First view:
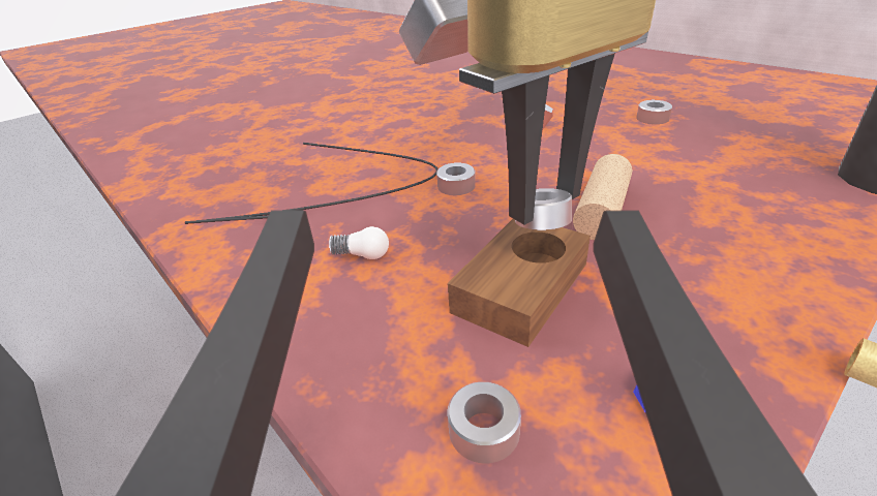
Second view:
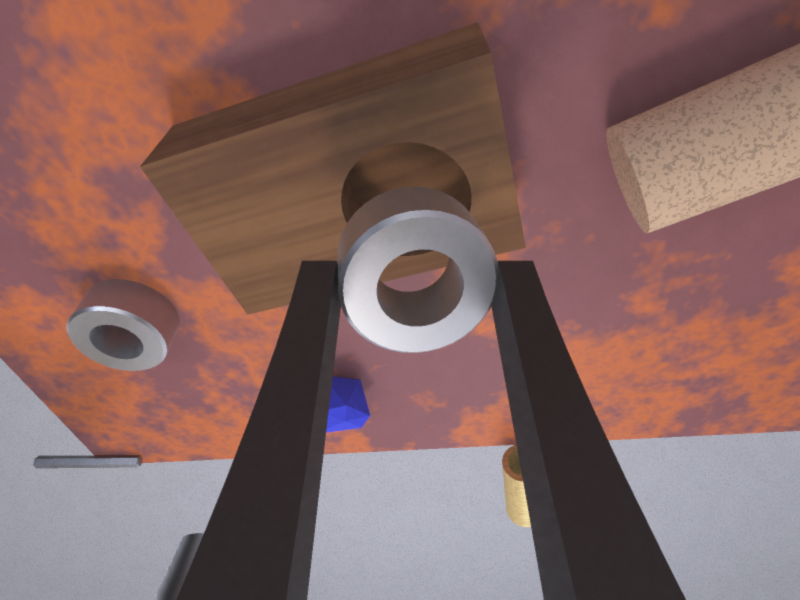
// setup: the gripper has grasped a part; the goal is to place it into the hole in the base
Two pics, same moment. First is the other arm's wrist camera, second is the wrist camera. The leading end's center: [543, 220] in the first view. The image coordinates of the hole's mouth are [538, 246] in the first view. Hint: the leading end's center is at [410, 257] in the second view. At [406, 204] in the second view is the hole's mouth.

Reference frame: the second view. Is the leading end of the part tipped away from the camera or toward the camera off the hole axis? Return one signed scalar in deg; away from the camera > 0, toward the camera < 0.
12
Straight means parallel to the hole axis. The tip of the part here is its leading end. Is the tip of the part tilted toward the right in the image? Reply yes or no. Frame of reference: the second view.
no
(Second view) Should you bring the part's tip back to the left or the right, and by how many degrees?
The right, 7°
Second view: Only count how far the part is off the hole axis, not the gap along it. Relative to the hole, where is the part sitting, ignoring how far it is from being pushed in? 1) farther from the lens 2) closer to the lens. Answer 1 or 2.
1
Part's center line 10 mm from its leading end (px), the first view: [543, 203]
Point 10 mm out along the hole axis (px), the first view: [539, 233]
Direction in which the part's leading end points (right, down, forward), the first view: [0.10, 0.92, 0.38]
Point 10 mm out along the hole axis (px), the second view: [406, 226]
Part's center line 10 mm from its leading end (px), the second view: [417, 278]
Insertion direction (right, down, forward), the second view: [0.00, -0.68, 0.74]
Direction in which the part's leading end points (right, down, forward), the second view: [-0.12, -0.51, 0.85]
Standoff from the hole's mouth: 19.8 mm
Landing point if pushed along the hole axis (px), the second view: [409, 209]
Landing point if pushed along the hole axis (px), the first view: [541, 247]
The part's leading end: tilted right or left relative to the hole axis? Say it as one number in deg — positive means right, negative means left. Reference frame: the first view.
5
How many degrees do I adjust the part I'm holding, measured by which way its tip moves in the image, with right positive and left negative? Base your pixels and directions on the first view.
-5°
